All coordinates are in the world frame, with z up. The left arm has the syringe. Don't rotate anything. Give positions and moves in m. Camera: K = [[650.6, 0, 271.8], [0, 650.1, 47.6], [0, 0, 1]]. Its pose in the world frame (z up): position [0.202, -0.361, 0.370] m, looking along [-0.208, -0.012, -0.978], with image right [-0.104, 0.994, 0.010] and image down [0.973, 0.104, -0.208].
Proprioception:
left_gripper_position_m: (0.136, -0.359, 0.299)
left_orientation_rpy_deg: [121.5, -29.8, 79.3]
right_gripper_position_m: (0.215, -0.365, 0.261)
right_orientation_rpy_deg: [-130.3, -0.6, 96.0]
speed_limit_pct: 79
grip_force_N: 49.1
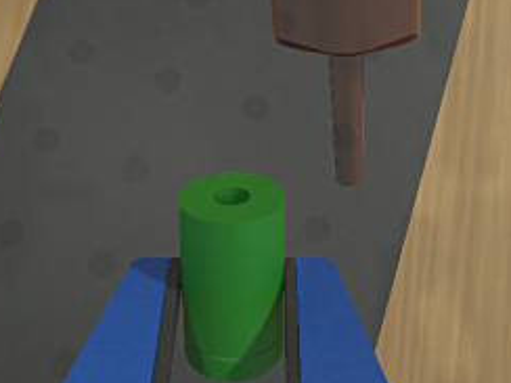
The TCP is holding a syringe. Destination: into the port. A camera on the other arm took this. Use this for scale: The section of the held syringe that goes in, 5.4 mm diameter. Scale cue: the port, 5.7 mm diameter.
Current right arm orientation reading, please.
[-130.3, -0.6, 96.0]
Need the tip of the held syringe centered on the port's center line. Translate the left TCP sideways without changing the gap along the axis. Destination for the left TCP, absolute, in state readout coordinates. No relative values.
(0.140, -0.377, 0.303)
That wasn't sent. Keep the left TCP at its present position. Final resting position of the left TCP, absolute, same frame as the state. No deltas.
(0.136, -0.359, 0.299)
